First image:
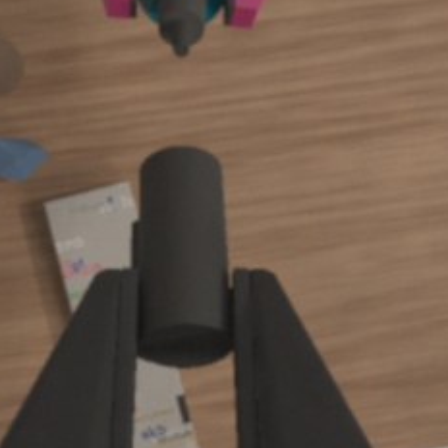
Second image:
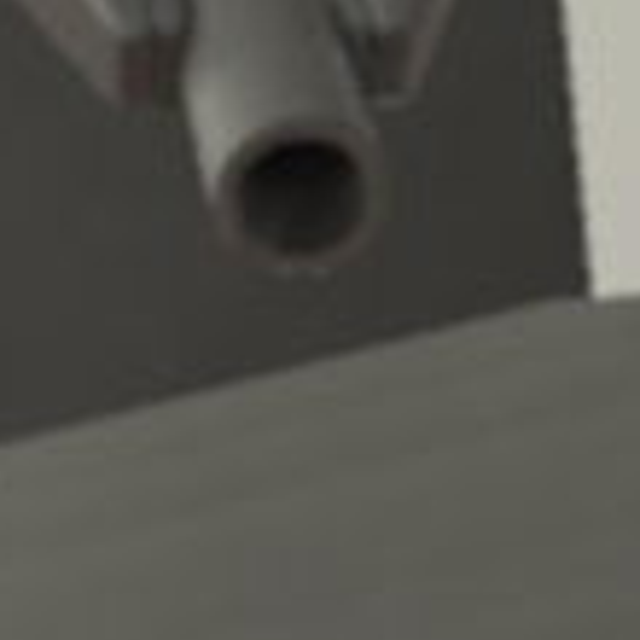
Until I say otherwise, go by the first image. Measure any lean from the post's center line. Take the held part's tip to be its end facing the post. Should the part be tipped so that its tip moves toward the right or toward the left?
Its tip should move toward the right.
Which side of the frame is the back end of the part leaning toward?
Right
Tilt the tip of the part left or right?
Right
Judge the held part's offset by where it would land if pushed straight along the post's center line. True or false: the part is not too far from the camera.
False
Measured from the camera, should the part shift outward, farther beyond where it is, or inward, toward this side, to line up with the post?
Inward
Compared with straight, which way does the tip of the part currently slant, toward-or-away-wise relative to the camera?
Toward the camera
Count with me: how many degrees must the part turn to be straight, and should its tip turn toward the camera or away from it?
5 degrees, away from the camera.
